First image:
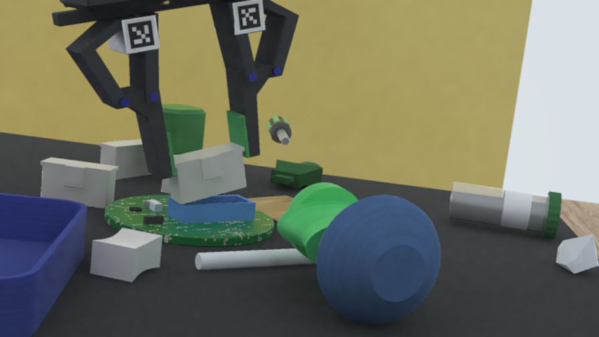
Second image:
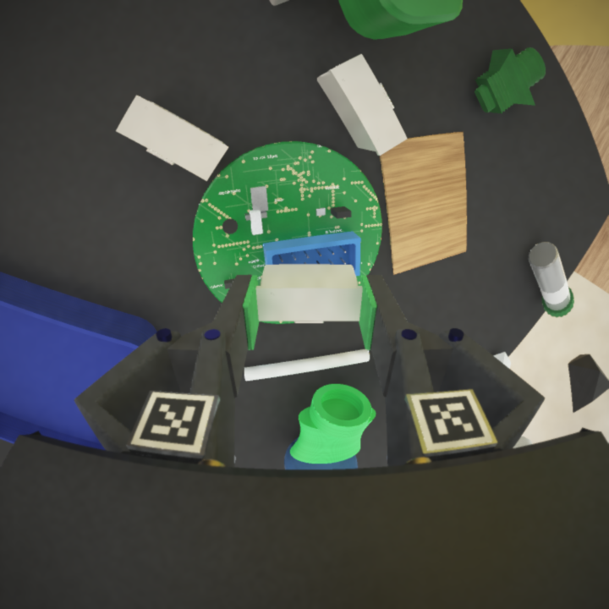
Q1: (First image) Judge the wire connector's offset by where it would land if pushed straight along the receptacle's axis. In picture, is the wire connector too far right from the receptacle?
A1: No

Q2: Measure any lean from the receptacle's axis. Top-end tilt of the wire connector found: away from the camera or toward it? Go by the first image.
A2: The top end is tilted 6.6° toward the camera.

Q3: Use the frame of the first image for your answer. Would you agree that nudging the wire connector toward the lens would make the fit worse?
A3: Yes

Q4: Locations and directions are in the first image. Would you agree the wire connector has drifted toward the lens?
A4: Yes

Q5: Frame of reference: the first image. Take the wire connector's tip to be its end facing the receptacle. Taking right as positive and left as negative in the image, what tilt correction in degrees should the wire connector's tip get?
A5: -12.3°

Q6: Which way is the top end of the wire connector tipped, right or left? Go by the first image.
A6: It's tipped left.

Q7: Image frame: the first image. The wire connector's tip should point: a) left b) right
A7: a

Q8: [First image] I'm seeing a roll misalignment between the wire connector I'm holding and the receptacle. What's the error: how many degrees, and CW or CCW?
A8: 3.2° CW

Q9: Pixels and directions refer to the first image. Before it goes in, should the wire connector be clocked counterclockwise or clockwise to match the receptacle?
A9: counterclockwise

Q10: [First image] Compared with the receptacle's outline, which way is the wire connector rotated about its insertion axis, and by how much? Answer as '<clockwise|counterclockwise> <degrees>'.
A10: clockwise 3.2
